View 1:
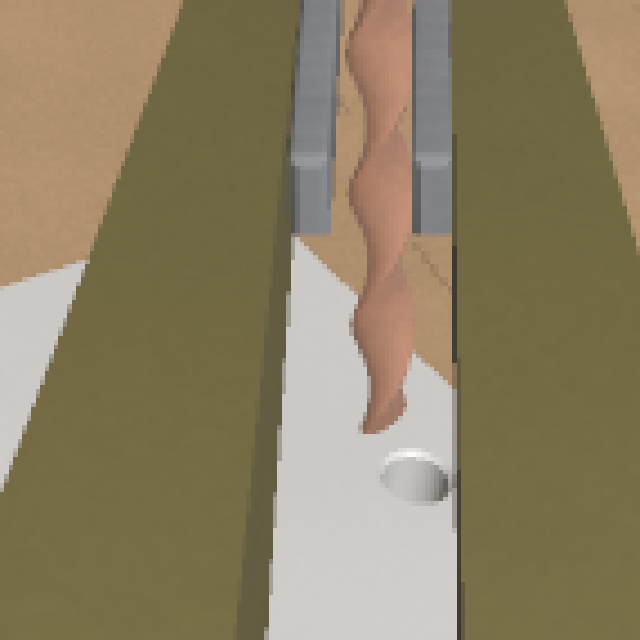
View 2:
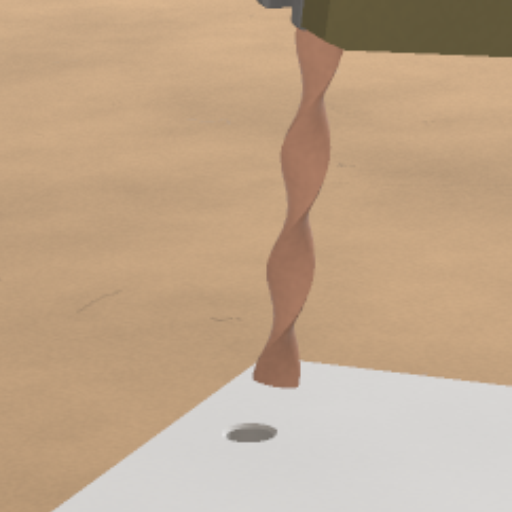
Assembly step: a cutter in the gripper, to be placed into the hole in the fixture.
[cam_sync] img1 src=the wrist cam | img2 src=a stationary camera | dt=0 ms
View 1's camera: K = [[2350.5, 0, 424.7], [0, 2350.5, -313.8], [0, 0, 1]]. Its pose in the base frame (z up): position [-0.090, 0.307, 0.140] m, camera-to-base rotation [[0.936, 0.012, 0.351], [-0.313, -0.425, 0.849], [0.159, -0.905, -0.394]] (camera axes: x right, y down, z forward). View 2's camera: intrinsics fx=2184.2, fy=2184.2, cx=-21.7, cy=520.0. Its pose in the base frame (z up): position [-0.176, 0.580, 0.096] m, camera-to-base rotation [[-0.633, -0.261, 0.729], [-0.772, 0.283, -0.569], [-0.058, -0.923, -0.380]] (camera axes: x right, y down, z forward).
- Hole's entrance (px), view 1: (416, 476)
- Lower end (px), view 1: (383, 415)
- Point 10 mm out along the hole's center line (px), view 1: (438, 369)
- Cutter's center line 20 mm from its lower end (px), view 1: (381, 195)
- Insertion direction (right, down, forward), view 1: [-0.16, 0.91, 0.39]
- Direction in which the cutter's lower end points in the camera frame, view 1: [0.00, 0.89, 0.45]
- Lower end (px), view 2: (275, 382)
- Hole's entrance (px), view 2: (249, 432)
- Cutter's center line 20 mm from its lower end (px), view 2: (300, 193)
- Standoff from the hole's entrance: 6.2 mm
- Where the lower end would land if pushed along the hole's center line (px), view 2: (276, 440)
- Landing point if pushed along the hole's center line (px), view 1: (370, 482)

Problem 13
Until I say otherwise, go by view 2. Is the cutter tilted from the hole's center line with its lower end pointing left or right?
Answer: Left

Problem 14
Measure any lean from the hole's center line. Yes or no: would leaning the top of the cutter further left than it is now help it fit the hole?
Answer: yes

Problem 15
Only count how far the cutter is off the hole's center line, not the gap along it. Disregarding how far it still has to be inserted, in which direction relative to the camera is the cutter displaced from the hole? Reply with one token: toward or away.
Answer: toward

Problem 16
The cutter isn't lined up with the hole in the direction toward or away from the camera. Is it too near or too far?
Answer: Too near

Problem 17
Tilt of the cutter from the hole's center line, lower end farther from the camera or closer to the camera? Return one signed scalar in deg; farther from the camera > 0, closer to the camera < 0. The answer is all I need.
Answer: 7

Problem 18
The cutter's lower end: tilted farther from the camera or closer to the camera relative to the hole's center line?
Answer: Farther

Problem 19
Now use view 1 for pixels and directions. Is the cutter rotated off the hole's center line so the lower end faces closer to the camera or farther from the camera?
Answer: Farther

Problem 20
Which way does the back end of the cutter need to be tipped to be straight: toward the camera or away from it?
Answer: The back end needs to be tipped away from the camera.
